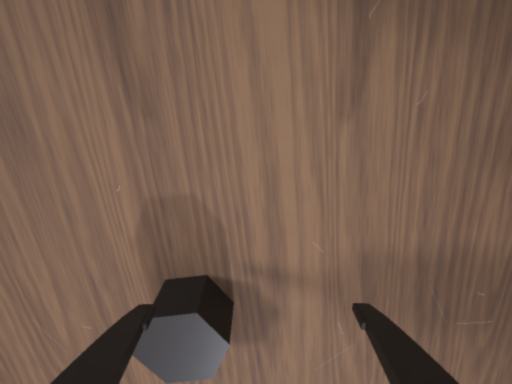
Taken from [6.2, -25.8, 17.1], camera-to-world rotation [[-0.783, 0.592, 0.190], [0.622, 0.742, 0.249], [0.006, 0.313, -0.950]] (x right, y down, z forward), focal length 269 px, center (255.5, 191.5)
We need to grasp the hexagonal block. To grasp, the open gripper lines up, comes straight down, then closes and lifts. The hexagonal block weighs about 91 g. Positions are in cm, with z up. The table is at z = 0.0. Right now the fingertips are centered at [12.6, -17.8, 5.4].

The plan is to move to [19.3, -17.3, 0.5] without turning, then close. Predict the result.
It's held firmly, and lifts cleanly.
